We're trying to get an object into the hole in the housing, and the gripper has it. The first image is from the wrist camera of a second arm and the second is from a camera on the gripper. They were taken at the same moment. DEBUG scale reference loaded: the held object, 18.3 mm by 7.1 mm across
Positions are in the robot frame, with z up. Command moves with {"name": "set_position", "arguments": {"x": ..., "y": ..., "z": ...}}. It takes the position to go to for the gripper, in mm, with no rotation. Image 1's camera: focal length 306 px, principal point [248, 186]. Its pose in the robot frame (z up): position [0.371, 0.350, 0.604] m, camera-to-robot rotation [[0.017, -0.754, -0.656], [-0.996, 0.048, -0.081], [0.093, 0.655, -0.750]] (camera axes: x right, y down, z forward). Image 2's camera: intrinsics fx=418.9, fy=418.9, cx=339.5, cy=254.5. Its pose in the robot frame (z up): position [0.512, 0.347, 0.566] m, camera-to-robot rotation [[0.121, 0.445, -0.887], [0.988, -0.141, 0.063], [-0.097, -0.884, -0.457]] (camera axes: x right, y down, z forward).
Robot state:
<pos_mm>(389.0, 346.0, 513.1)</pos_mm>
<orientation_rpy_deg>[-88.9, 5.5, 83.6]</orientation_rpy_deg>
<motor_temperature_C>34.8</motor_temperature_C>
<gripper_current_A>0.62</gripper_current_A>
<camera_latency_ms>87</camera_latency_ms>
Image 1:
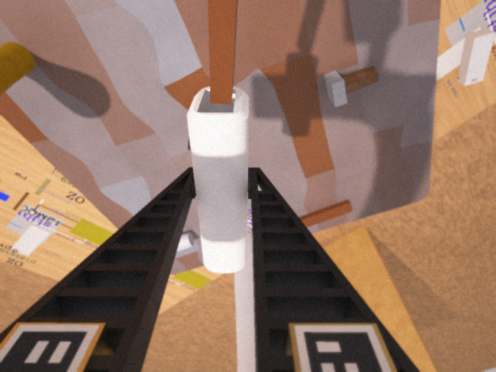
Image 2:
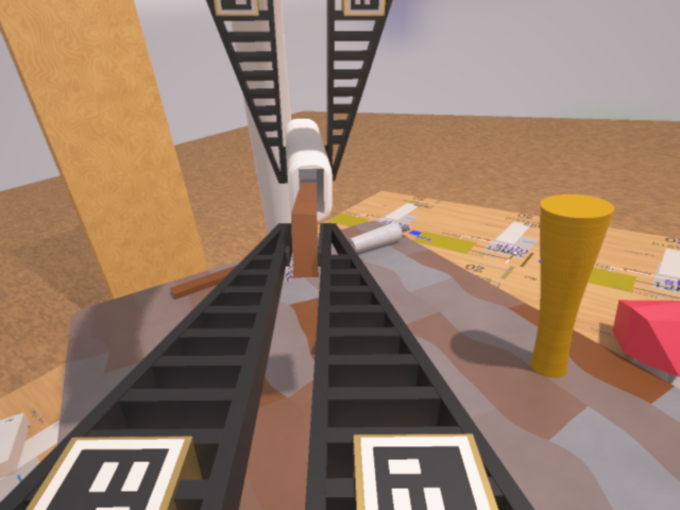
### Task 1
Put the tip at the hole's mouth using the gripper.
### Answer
{"name": "set_position", "arguments": {"x": 386.5, "y": 347.9, "z": 517.2}}
